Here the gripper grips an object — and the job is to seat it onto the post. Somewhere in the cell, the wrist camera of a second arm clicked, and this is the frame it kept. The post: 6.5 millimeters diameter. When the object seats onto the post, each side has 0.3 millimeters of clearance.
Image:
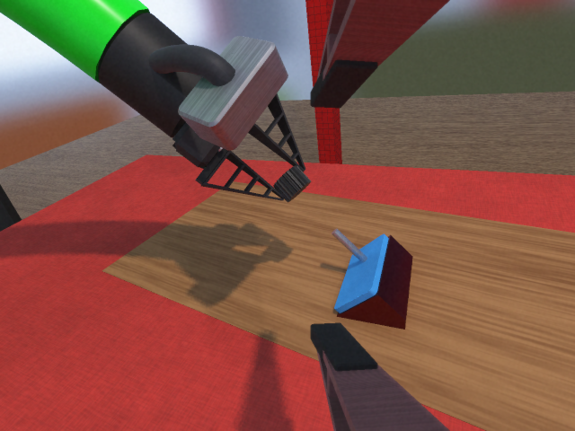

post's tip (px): (334, 231)
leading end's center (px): (299, 191)
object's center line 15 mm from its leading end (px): (287, 178)
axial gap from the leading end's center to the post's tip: 43.9 mm
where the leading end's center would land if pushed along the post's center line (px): (338, 228)
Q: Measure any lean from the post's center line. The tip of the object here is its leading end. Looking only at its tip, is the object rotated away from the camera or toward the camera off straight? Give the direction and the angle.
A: Toward the camera, 11°
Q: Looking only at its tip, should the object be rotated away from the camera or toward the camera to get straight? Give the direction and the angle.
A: Away from the camera, 11°
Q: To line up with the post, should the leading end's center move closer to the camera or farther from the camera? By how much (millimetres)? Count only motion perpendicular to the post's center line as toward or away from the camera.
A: Can't tell exactly from this view: probably between 4.0 mm closer and 11.0 mm farther. A closer look or another angle would help.
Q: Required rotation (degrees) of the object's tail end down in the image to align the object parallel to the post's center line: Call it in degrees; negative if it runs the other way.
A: 5
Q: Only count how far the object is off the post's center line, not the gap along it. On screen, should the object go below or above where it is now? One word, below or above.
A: below
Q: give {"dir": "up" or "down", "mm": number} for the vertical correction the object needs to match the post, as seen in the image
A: {"dir": "down", "mm": 4.0}
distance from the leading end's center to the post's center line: 4.9 mm
